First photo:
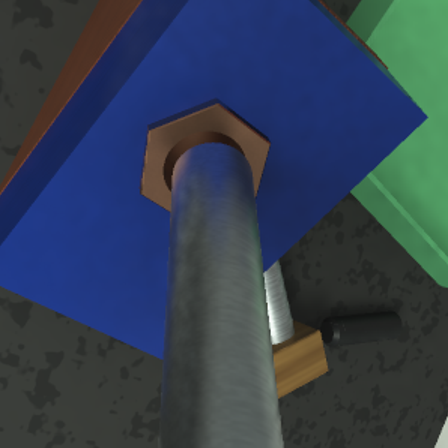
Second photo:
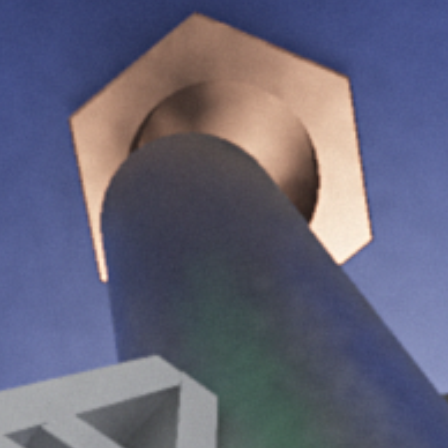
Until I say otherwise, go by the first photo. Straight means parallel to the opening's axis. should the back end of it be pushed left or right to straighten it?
right
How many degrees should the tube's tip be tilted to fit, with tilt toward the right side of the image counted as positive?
-8°
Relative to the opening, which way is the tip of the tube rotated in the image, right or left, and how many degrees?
Right, 8 degrees
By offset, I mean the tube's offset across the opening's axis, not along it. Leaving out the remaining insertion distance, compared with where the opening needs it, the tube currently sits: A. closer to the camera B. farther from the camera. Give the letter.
A
